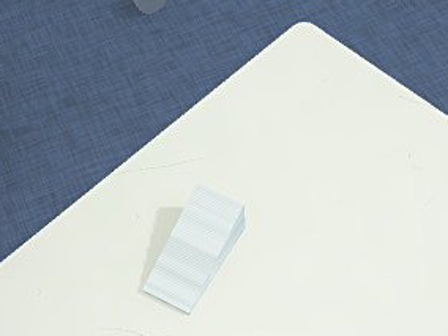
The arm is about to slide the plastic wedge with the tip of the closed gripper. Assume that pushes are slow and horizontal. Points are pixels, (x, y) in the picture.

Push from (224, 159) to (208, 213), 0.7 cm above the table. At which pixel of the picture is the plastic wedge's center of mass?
(201, 240)

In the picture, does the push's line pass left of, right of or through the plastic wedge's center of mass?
Through it

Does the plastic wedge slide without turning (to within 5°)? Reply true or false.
true
